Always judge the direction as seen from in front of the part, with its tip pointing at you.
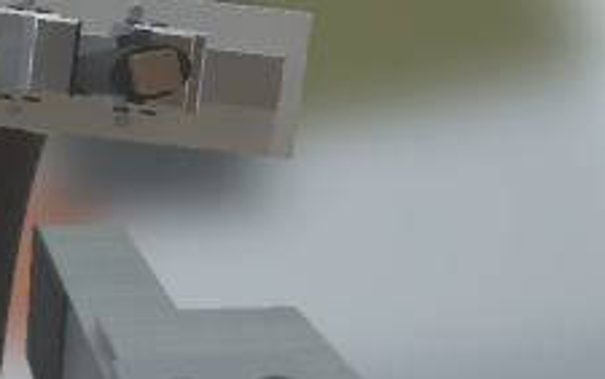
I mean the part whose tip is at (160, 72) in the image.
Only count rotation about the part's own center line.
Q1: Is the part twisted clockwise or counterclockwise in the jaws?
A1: Counterclockwise

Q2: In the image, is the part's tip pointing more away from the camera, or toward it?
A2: Toward

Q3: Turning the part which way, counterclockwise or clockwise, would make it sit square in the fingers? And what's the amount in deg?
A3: Clockwise, 17°
